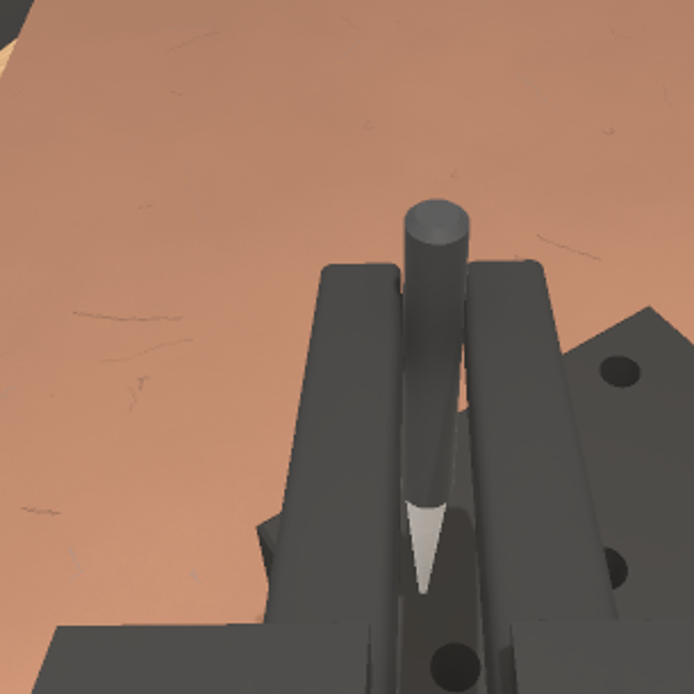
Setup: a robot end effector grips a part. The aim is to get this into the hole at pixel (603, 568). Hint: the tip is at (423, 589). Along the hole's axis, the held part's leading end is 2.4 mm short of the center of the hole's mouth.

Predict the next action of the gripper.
Swing the part's back end 2.3° left, pivoting on its tip. Move the part 23.5 mm right and 7.2 mm farther from the camera. Then slide it straight in.
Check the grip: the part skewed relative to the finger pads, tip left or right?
left
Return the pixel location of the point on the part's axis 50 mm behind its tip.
(432, 333)
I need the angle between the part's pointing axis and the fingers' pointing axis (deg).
73.0°
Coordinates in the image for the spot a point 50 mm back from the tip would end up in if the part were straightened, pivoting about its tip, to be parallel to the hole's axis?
(412, 334)
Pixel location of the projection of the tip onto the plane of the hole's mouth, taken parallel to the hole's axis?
(423, 599)
